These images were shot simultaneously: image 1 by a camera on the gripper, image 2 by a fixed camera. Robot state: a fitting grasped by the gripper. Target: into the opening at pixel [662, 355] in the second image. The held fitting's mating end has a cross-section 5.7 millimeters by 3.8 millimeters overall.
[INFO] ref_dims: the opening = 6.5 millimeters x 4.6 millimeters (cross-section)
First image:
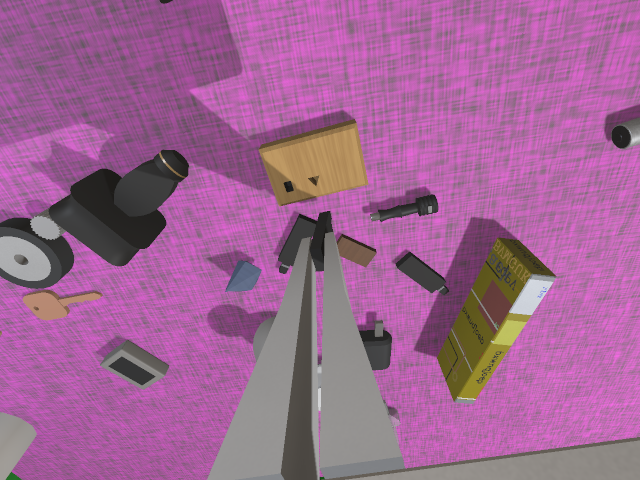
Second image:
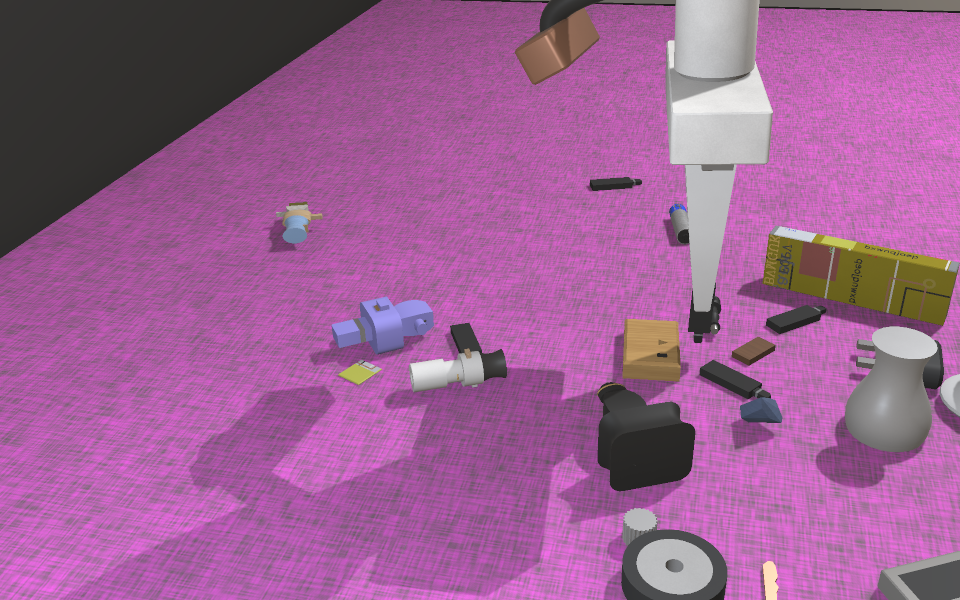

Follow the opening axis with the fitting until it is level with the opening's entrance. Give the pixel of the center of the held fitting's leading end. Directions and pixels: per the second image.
[697, 342]
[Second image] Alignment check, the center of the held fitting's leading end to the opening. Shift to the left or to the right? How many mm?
left, 21.8 mm
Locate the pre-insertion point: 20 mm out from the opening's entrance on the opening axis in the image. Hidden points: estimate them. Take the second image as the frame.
[664, 328]
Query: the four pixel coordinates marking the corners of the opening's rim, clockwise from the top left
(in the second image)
[656, 353], [667, 353], [667, 357], [657, 356]
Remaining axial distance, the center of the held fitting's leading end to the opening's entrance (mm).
0.4 mm
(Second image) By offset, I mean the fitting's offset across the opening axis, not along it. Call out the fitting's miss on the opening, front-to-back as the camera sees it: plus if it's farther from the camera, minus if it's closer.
+19.9 mm
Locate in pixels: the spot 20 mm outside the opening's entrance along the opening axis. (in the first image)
[285, 200]
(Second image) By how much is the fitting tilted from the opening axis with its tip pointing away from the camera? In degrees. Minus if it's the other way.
8.2
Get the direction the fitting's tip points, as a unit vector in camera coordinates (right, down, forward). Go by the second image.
[0.05, 0.79, 0.61]
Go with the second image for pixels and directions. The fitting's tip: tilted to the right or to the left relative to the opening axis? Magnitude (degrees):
left, 0.9°
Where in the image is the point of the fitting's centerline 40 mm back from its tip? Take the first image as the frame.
[320, 251]
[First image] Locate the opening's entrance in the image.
[288, 186]
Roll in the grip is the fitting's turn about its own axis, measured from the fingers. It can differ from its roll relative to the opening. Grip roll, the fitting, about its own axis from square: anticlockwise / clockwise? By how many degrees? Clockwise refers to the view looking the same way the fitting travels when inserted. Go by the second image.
clockwise, 3.0°
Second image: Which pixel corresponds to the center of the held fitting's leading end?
[697, 341]
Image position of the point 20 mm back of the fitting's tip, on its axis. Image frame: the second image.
[700, 318]
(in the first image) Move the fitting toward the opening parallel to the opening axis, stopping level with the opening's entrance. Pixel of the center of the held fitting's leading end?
[328, 213]
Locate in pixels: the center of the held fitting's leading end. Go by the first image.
[328, 214]
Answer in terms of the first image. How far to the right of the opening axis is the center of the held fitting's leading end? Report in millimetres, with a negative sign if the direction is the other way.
24.6
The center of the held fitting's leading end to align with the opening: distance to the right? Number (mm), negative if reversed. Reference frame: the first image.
-24.6
